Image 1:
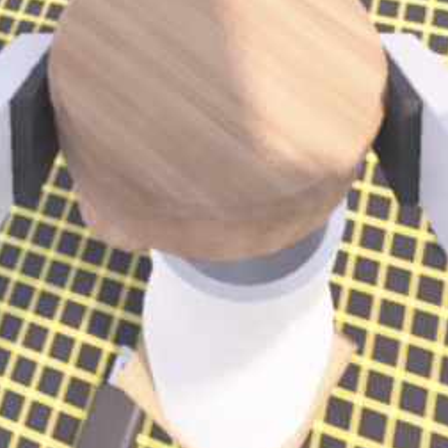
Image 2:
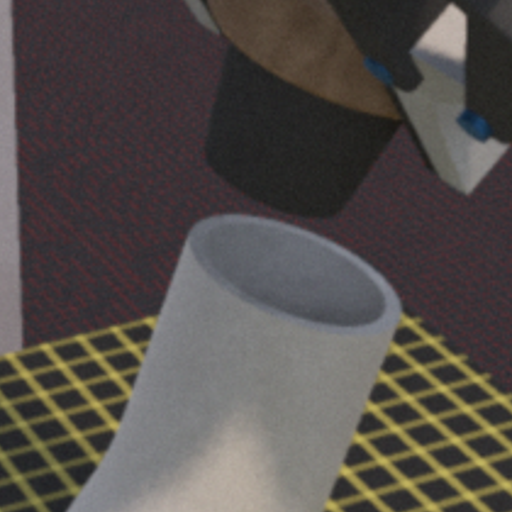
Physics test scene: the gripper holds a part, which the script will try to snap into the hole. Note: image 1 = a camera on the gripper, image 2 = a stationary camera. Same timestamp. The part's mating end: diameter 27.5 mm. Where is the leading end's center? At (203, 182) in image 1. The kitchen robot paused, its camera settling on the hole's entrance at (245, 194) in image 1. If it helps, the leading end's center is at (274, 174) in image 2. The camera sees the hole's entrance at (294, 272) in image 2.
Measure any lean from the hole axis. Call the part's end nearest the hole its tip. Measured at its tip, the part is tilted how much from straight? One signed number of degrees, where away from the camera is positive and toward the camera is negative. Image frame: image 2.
+2.1°

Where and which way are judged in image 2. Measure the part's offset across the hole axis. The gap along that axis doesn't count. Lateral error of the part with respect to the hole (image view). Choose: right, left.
Left

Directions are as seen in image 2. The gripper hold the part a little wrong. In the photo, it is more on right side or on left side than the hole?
Left side

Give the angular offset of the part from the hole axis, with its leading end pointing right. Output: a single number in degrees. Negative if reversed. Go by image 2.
-3.4
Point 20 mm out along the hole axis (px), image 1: (248, 134)
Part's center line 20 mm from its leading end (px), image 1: (212, 112)
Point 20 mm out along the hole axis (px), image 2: (338, 155)
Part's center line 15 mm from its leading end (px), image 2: (312, 88)
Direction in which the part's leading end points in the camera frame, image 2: [-0.32, 0.88, 0.34]
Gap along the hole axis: 13.6 mm
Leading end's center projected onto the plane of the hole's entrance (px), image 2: (244, 253)
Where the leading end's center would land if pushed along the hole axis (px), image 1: (204, 220)

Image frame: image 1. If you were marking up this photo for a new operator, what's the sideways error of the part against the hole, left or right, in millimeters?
Left, 6.4 mm
